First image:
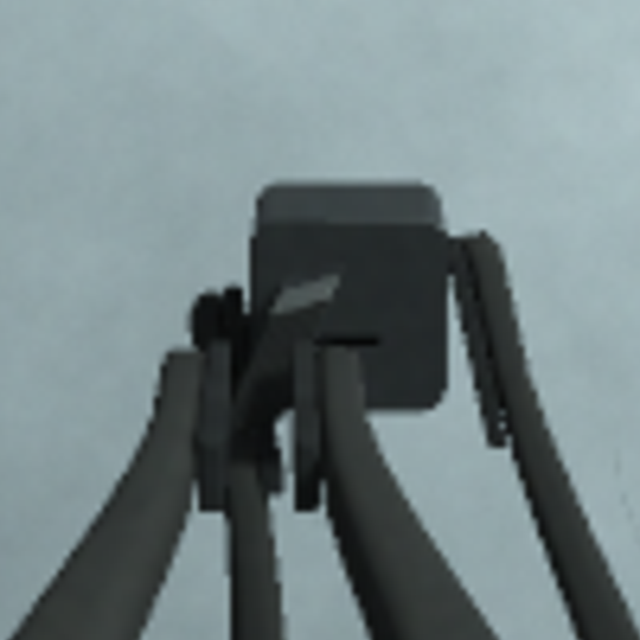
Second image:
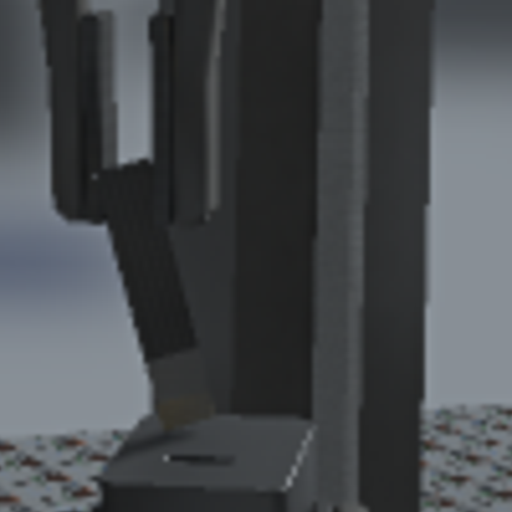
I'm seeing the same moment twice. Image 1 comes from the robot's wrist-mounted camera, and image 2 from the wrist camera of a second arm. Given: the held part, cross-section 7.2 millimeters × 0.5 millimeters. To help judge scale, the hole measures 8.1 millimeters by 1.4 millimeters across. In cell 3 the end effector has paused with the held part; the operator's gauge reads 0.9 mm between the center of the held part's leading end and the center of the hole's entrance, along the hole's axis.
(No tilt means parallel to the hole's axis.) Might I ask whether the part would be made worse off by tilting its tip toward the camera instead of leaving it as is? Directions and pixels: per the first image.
Yes
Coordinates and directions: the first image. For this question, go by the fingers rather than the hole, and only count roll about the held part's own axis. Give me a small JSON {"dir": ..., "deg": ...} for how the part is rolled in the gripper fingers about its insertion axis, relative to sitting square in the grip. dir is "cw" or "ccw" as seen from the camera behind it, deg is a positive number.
{"dir": "ccw", "deg": 23}
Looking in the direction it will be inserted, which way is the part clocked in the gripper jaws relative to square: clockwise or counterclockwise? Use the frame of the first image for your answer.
Counterclockwise
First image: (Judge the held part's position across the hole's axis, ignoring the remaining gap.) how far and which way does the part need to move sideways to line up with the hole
3.7 mm right
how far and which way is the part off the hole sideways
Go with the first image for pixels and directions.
3.7 mm left
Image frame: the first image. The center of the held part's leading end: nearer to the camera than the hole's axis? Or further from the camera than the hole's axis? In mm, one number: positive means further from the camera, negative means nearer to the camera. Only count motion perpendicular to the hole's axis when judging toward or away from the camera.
-9.6
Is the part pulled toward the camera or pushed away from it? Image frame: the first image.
pulled
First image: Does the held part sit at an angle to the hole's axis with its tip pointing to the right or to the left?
Right
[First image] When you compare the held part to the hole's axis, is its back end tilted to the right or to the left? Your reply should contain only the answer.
Left
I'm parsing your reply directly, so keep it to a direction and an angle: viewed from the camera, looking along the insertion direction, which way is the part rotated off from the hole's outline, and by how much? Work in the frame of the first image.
counterclockwise 22°
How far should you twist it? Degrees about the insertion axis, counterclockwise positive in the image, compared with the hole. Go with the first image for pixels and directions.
-22
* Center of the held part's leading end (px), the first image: (315,270)
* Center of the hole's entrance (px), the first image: (345,345)
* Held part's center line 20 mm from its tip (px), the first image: (282,351)
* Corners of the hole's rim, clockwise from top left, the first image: (311,339), (379,339), (379,350), (311,350)
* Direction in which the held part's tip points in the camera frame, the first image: [0.18, -0.29, 0.94]
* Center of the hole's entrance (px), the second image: (200,459)
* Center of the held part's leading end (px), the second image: (189,423)
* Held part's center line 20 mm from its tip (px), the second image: (152,283)
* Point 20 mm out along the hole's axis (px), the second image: (192,304)
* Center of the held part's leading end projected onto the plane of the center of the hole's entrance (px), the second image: (190,429)
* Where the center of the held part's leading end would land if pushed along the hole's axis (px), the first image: (315,268)
